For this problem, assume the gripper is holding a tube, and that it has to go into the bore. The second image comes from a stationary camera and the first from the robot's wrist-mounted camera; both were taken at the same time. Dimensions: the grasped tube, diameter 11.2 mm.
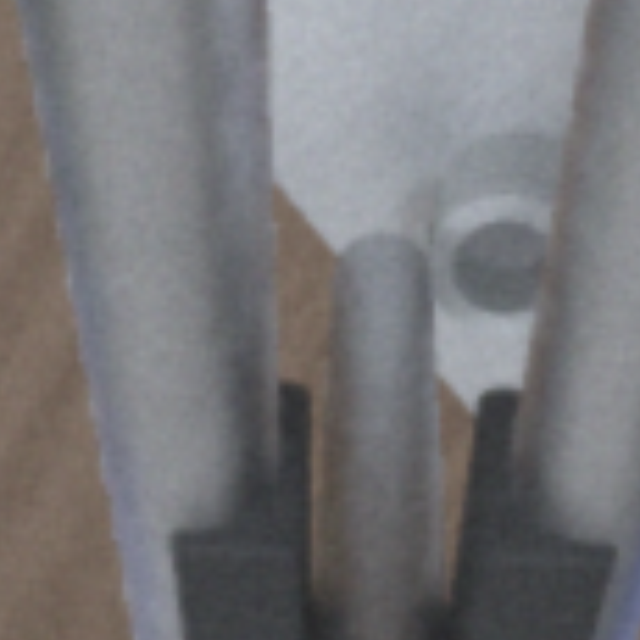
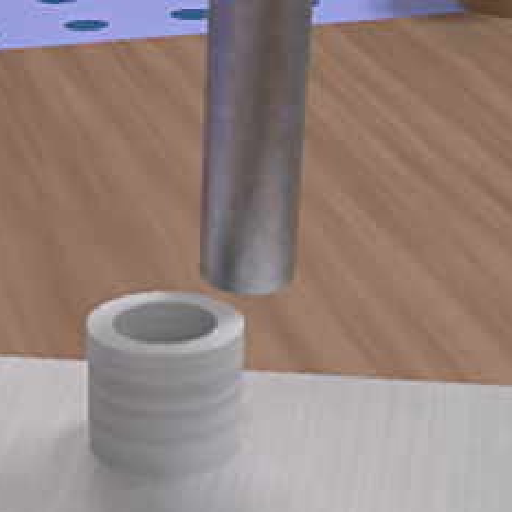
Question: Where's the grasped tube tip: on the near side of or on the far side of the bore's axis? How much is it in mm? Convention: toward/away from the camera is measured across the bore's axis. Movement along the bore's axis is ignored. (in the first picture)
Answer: 2 mm to the far side
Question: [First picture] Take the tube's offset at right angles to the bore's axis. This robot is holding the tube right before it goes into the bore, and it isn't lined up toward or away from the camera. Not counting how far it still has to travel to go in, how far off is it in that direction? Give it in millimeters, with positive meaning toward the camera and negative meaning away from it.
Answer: -2 mm
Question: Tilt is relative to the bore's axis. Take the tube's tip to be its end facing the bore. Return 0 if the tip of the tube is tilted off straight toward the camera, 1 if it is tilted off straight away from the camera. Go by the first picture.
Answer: 1
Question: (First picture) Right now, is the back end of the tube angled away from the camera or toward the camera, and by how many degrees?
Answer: Toward the camera, 8 degrees
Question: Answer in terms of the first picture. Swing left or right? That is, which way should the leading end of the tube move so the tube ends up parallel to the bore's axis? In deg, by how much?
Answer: 5° right
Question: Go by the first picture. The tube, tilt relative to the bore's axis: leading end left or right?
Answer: Left
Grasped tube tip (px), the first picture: (381, 279)
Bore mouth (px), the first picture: (505, 268)
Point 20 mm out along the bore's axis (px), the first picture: (495, 367)
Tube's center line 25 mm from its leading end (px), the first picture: (381, 379)
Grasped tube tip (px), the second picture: (247, 270)
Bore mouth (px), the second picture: (165, 322)
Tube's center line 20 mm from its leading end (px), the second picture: (254, 115)
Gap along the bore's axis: 2 mm
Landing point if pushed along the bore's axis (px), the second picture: (246, 288)
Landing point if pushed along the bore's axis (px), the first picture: (383, 269)
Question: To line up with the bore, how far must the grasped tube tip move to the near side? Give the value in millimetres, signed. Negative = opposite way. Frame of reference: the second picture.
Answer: +10
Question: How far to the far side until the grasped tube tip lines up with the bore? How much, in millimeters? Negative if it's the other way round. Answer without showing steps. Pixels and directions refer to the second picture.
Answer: -10
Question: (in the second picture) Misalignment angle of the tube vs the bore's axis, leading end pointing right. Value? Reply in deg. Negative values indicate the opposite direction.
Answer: -1
